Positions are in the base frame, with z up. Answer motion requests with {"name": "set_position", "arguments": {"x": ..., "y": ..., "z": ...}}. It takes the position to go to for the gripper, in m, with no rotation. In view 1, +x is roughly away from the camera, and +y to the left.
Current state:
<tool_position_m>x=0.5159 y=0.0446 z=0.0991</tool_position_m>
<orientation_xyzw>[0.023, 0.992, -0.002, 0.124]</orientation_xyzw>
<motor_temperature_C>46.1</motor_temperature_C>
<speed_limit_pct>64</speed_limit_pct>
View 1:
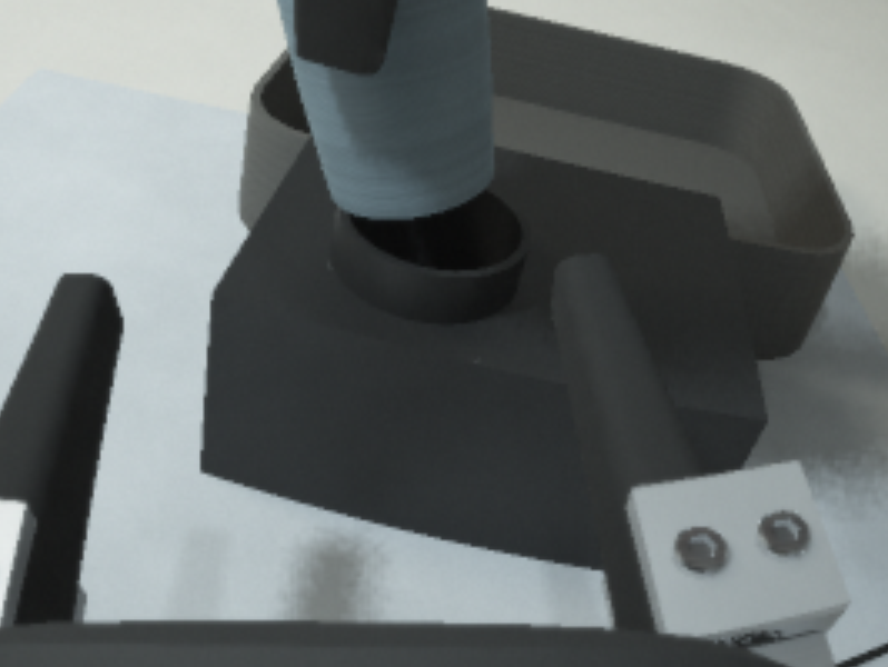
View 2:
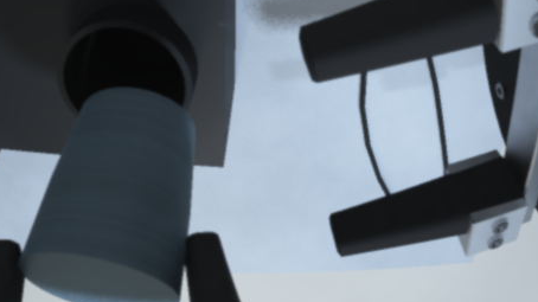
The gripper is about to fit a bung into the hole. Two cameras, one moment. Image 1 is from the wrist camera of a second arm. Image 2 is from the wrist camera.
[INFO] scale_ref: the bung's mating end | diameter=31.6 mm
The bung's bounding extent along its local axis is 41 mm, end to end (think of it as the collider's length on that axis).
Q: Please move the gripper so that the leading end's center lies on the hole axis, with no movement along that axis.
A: {"name": "set_position", "arguments": {"x": 0.5215, "y": 0.0394, "z": 0.0991}}
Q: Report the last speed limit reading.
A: 64%
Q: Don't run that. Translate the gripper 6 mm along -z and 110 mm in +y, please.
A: {"name": "set_position", "arguments": {"x": 0.5159, "y": 0.1546, "z": 0.0931}}
